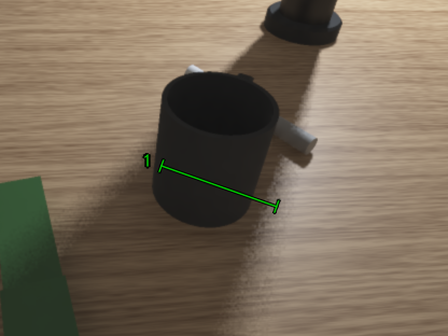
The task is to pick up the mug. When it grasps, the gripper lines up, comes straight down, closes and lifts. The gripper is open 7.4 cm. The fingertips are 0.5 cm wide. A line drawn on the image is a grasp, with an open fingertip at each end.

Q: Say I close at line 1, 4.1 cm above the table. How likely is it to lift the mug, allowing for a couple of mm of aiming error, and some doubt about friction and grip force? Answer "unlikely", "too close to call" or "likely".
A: unlikely
